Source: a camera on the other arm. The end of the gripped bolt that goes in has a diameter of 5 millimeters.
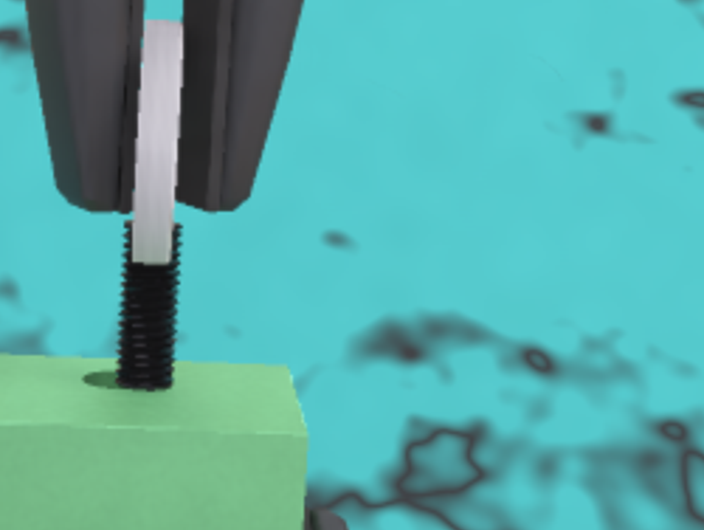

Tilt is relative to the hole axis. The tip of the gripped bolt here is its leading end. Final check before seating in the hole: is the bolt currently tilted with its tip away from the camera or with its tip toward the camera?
It is tilted with its tip 3° toward the camera.
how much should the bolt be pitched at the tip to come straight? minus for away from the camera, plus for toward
-3°
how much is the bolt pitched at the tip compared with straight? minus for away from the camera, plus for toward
+3°
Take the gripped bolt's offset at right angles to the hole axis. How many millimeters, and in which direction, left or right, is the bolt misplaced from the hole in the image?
2.4 mm, right
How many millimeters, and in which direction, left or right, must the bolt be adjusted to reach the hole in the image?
2.4 mm, left
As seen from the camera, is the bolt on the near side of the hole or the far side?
near
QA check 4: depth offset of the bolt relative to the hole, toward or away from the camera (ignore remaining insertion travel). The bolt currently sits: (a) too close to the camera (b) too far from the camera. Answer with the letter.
a
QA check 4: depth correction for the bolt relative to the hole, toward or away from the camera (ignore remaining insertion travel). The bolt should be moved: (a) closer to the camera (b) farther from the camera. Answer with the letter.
b
